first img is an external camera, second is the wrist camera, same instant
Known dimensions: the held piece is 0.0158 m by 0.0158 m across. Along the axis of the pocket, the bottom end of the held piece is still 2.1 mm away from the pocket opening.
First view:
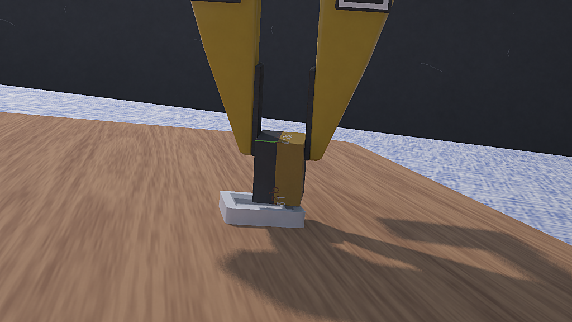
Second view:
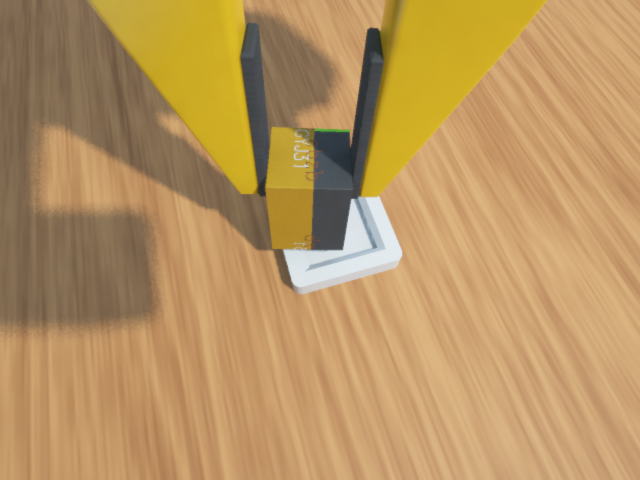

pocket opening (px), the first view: (261, 201)
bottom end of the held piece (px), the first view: (279, 197)
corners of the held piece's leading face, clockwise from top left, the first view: (259, 187), (304, 191), (299, 206), (252, 202)
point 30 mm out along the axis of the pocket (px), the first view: (270, 114)
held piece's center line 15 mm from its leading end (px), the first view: (281, 155)
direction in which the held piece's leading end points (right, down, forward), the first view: [-0.06, 0.96, 0.27]
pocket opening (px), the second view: (333, 223)
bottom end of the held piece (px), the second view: (308, 221)
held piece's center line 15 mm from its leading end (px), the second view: (309, 178)
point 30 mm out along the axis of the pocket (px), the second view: (338, 143)
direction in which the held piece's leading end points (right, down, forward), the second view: [-0.04, 0.54, 0.84]
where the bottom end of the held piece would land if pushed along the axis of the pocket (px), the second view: (308, 225)
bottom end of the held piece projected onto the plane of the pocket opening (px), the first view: (278, 203)

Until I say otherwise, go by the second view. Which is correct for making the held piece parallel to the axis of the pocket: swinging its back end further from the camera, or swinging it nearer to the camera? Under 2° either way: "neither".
nearer

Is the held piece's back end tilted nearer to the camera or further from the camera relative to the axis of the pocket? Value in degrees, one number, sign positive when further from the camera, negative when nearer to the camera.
8

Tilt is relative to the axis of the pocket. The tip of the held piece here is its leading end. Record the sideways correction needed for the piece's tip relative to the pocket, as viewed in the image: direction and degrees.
Right, 2°

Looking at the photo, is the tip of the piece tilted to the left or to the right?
To the left.

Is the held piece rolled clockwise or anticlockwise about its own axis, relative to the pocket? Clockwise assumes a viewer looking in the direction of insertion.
clockwise

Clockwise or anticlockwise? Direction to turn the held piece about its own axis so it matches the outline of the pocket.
anticlockwise
